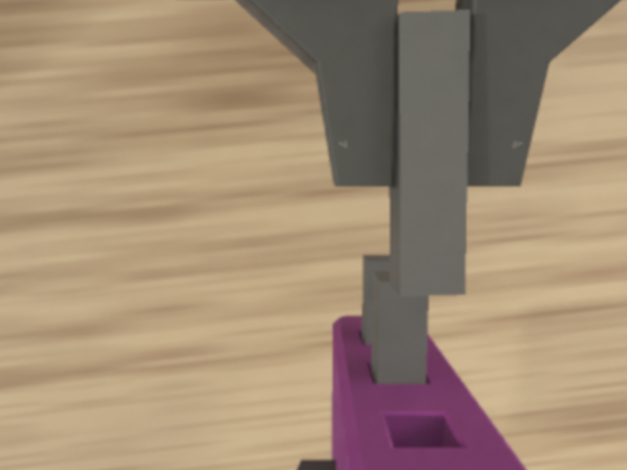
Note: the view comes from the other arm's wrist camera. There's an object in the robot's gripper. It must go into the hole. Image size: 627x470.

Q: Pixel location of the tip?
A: (425, 289)
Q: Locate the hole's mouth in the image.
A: (420, 428)
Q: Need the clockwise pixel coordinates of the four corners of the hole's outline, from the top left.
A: (384, 411), (444, 411), (462, 446), (394, 446)
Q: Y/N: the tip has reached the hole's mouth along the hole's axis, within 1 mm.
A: No
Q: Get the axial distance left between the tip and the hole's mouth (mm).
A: 15.1
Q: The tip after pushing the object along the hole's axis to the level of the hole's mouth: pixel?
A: (420, 423)
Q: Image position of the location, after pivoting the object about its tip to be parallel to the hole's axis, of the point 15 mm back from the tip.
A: (430, 143)
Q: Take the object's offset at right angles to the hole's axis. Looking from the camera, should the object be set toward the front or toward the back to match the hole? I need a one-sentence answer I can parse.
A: It should be set toward the front.
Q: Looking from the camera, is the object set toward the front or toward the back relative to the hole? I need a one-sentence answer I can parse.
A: It is set toward the back.
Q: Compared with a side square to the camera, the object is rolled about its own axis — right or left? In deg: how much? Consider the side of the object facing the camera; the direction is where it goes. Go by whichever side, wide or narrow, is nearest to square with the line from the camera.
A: 9 degrees right
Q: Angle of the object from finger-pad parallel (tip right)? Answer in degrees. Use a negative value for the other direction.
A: 2
